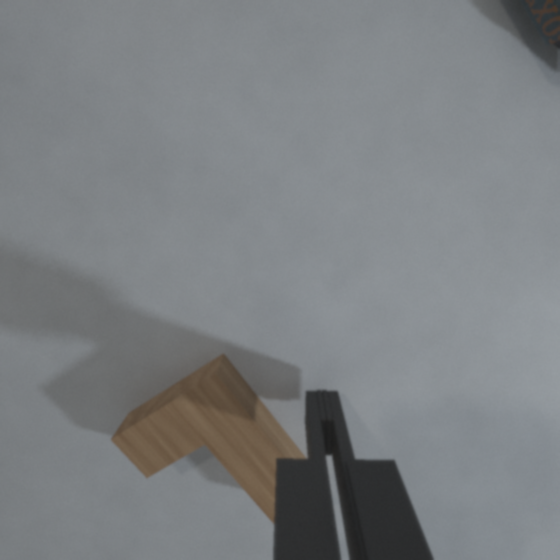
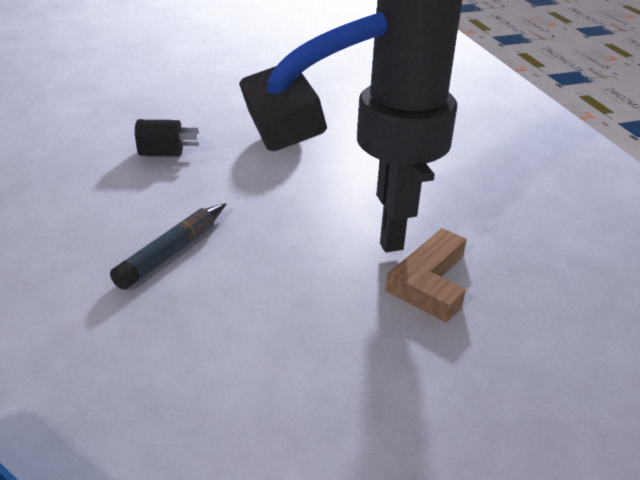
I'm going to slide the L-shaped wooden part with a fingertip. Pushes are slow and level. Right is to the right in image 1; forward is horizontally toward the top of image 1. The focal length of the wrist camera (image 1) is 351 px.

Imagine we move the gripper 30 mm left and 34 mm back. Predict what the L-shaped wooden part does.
It slides, and turns clockwise by about 35° (seen from above).
